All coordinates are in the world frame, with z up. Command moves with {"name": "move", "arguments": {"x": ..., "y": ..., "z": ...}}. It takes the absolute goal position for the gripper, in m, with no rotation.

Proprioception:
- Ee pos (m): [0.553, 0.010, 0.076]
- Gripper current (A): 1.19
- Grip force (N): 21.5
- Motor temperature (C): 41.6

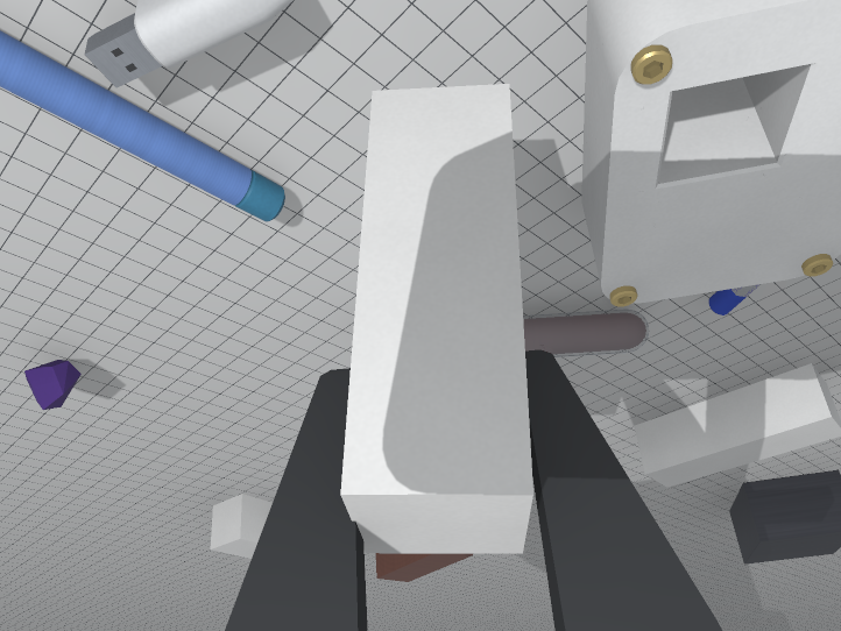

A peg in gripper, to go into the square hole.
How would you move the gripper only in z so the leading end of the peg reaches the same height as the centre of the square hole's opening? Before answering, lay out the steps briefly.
Now at [0.553, 0.010, 0.076]
Move by [0.000, 0.000, -0.003]
x: 0.553 + 0.000 = 0.553
y: 0.010 + 0.000 = 0.010
z: 0.076 - 0.003 = 0.073
So: {"name": "move", "arguments": {"x": 0.553, "y": 0.010, "z": 0.073}}

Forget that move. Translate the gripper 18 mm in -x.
{"name": "move", "arguments": {"x": 0.535, "y": 0.010, "z": 0.076}}
